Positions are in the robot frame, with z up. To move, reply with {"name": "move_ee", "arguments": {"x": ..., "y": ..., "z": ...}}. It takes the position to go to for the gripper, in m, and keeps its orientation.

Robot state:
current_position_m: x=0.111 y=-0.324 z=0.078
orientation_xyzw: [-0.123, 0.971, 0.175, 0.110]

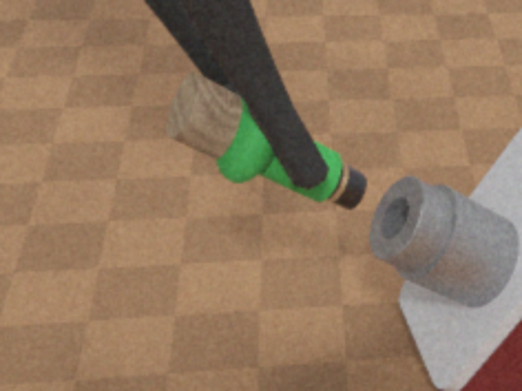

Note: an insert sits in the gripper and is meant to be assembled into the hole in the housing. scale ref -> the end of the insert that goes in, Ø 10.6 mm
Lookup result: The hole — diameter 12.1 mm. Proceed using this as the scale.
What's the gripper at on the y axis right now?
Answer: -0.324
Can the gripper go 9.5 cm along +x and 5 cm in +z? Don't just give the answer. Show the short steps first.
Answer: Now at x=0.111 y=-0.324 z=0.078
Move by x=0.095 y=0.000 z=0.050
x: 0.111 + 0.095 = 0.206
y: -0.324 + 0.000 = -0.324
z: 0.078 + 0.050 = 0.128
Answer: {"name": "move_ee", "arguments": {"x": 0.206, "y": -0.324, "z": 0.128}}
